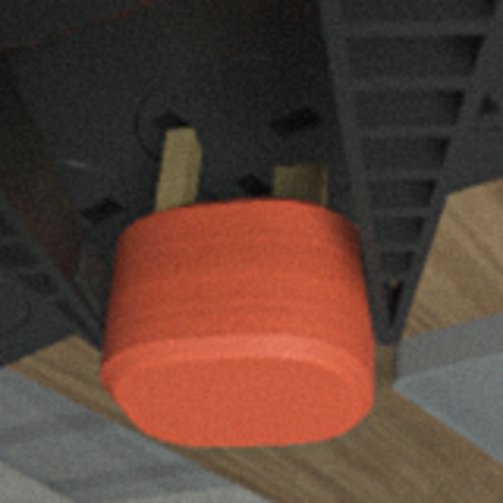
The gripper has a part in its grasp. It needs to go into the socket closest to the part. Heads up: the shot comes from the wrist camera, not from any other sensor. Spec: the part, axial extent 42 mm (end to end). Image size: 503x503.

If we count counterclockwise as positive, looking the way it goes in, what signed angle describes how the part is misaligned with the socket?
-27°
